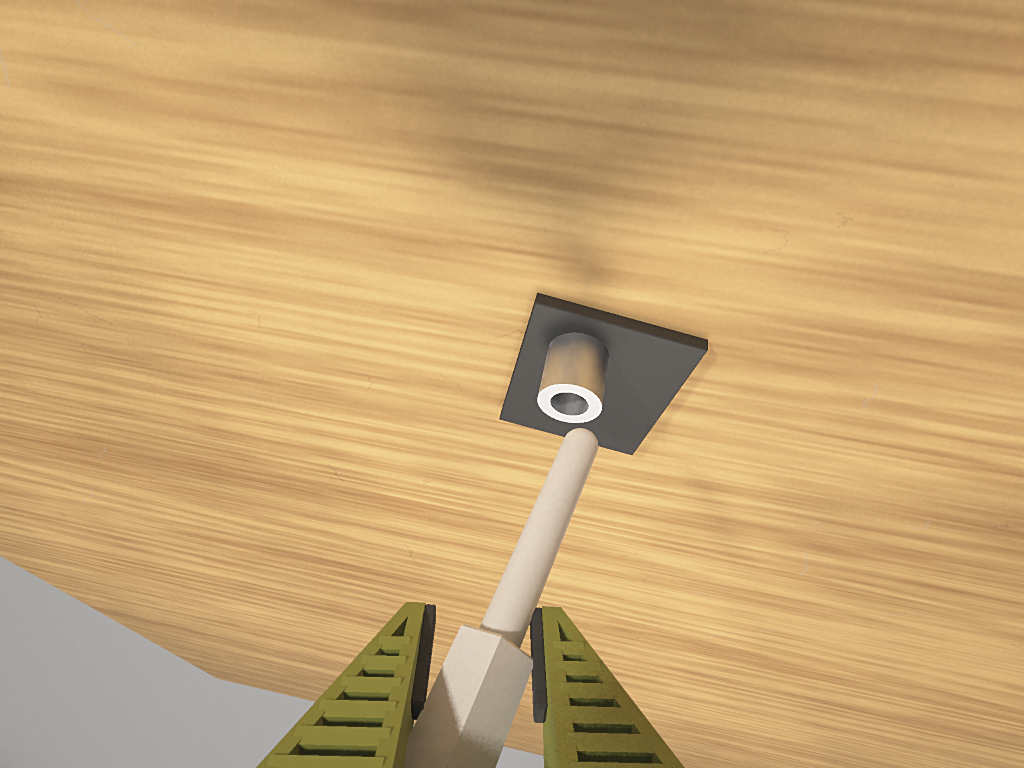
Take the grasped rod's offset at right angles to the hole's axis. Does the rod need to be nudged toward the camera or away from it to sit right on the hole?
Away from it
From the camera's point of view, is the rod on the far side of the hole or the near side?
The near side
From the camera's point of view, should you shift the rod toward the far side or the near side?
The far side
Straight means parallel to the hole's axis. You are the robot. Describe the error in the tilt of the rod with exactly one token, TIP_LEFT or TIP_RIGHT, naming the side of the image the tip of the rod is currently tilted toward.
TIP_RIGHT
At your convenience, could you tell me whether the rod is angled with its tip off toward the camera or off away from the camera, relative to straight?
Away
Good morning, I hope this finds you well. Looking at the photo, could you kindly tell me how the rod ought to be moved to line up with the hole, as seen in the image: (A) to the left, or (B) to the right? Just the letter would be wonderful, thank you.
A
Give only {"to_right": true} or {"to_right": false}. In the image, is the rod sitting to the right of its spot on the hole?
{"to_right": true}
